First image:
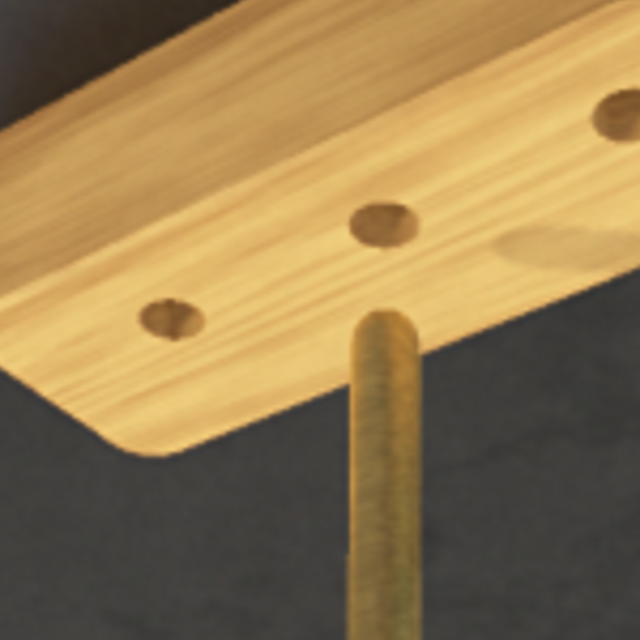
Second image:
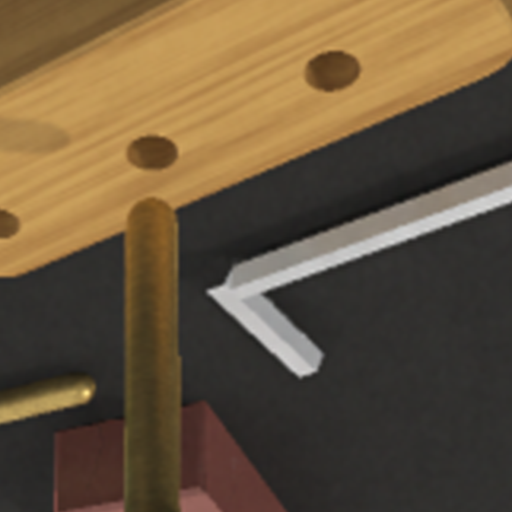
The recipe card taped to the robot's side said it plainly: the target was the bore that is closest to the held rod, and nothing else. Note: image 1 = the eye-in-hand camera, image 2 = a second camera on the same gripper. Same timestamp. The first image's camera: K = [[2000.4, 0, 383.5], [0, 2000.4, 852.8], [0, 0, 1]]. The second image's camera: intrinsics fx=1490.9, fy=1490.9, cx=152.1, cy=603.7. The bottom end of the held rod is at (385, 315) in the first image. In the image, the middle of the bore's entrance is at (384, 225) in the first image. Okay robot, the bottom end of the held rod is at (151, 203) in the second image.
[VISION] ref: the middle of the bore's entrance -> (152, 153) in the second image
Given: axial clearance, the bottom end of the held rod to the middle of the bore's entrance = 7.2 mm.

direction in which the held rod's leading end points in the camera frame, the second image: [0.00, -0.92, 0.39]
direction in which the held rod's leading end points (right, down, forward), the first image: [0.00, -0.94, 0.35]

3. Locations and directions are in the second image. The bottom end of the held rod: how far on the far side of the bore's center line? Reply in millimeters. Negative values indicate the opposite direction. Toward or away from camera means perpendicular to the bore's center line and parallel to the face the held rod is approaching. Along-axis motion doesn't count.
-1.2

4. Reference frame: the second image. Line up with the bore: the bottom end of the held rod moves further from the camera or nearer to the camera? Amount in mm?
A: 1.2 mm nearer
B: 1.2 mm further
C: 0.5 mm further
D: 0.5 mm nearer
B
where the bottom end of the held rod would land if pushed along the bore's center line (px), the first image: (385, 236)
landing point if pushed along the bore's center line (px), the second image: (151, 145)
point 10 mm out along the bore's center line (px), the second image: (152, 234)
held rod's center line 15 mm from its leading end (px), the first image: (384, 491)

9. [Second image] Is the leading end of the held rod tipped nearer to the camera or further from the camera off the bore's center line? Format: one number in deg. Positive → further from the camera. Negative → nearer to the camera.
1
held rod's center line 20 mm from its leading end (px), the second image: (152, 375)
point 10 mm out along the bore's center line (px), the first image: (384, 337)

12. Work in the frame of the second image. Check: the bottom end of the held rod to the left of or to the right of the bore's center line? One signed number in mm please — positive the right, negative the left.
-0.1
